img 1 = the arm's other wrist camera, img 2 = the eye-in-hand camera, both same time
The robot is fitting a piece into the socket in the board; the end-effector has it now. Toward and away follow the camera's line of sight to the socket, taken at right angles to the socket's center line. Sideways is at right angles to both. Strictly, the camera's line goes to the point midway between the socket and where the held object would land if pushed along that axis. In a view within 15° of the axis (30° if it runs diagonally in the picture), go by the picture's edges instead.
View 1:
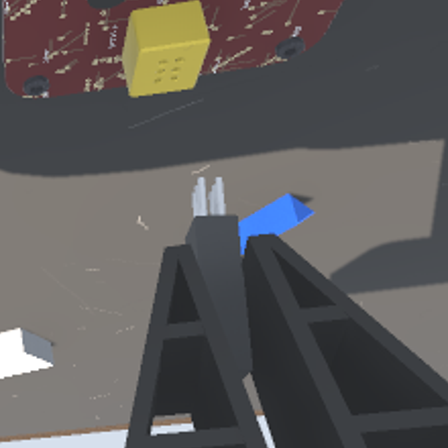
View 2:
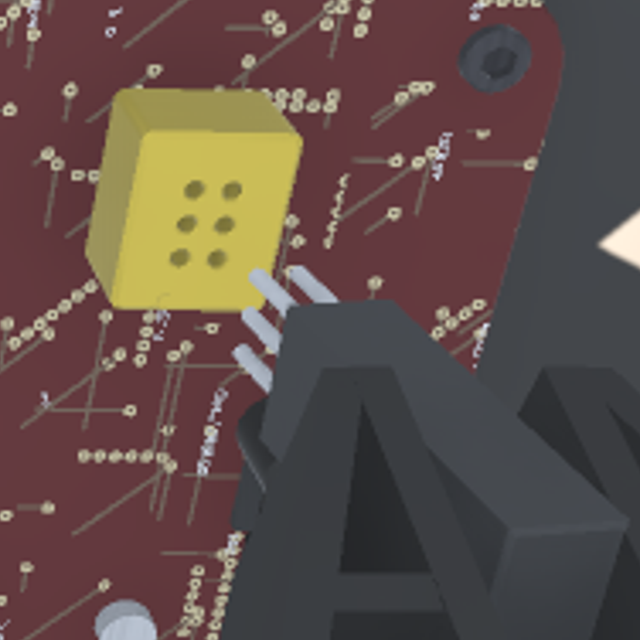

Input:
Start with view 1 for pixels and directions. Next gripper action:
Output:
Tilt the piece's rear end 7° right, pivoting on its tip. Shift the piece 1 mm left and 4 mm to the near side. Then push it straight in.
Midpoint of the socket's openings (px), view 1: [168, 71]
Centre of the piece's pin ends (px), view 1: [206, 186]
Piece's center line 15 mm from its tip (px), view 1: [214, 275]
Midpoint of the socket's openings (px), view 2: [206, 225]
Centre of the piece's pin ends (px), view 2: [269, 312]
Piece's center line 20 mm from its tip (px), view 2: [436, 486]
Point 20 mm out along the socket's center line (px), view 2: [300, 368]
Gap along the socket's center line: 20 mm
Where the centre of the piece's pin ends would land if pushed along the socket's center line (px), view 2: [179, 176]
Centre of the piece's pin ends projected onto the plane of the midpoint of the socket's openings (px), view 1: [180, 81]
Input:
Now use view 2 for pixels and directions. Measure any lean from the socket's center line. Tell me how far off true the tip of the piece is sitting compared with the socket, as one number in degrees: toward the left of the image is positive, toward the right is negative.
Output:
6°
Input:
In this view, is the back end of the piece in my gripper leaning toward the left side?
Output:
No
